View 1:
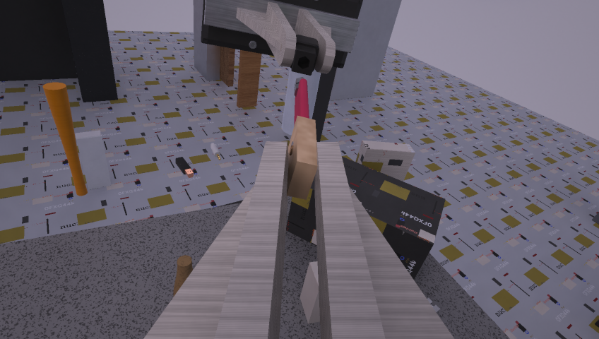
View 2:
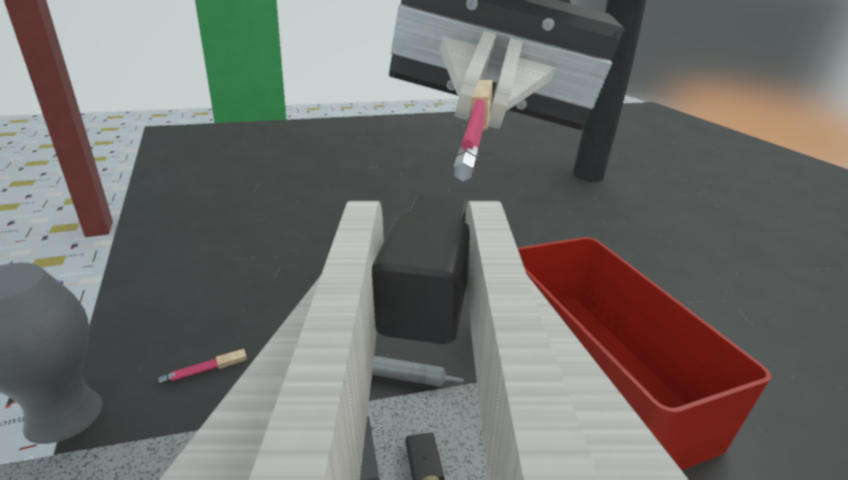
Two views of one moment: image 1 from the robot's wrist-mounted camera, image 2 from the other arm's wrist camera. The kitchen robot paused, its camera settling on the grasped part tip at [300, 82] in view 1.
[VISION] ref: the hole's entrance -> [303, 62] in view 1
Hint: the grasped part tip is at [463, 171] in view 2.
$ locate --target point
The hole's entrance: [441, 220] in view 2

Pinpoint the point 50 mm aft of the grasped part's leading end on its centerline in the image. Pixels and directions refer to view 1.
[301, 148]
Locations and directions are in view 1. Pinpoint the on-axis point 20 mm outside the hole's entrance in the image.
[303, 76]
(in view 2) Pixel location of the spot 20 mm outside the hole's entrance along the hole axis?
[457, 174]
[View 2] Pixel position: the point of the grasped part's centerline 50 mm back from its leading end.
[481, 106]
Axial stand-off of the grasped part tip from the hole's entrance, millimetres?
24.4 mm
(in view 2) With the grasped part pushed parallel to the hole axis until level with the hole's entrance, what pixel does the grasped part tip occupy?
[446, 227]
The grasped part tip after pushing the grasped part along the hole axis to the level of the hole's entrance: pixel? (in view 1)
[301, 65]
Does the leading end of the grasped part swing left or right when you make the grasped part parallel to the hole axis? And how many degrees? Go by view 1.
Right, 1°
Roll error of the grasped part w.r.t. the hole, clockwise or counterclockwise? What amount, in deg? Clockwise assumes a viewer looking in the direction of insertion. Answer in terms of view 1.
Clockwise, 2°
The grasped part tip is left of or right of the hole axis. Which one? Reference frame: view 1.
Left
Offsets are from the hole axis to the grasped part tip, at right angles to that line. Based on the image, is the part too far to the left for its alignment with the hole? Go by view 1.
Yes
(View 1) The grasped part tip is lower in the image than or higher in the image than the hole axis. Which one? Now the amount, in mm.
Lower, 1.0 mm
